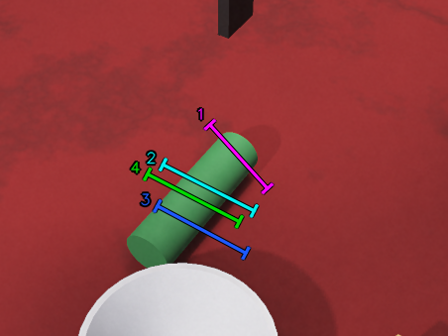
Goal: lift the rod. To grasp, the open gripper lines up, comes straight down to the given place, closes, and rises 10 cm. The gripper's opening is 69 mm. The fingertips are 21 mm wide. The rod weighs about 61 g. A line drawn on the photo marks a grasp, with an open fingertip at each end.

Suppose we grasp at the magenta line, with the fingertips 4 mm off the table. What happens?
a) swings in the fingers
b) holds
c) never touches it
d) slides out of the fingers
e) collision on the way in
d
